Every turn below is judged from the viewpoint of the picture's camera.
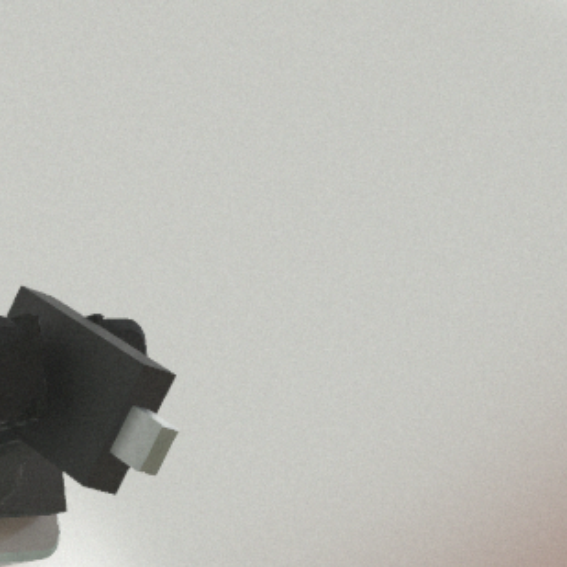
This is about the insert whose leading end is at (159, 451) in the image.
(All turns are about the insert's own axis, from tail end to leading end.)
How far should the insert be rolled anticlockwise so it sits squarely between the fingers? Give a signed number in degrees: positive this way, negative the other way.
14
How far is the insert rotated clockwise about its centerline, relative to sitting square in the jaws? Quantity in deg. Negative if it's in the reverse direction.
14
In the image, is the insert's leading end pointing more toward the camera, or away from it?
toward
